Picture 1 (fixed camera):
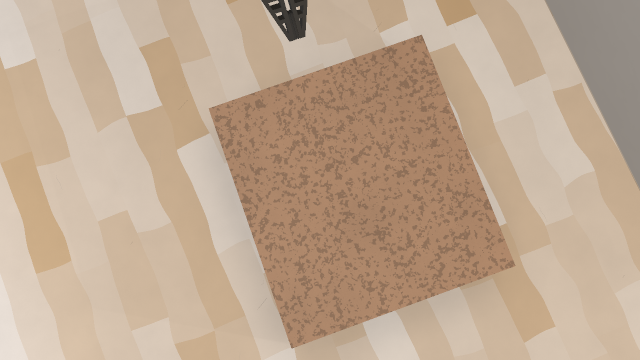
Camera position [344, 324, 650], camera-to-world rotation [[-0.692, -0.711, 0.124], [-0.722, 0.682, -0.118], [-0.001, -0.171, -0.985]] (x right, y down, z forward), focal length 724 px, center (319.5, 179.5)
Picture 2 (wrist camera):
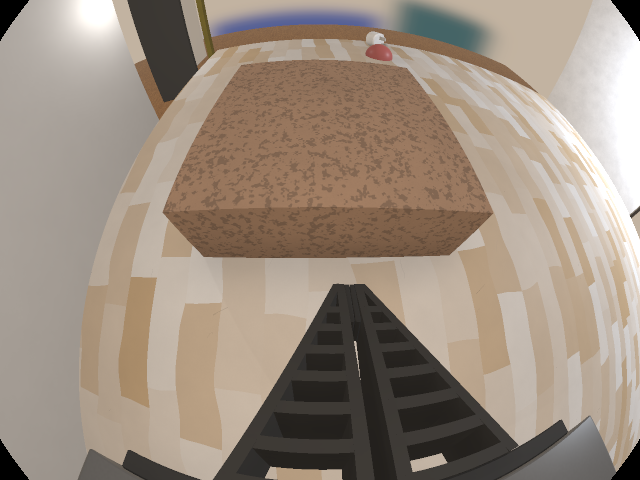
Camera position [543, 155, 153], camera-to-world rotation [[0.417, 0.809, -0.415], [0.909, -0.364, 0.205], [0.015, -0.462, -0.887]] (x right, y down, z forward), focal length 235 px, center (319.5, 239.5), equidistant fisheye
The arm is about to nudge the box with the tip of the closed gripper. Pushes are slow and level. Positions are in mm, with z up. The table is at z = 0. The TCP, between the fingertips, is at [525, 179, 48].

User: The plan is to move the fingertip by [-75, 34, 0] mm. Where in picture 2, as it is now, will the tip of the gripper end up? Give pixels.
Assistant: [339, 164]

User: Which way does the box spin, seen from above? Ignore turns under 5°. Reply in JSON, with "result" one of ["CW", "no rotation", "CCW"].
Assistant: {"result": "no rotation"}
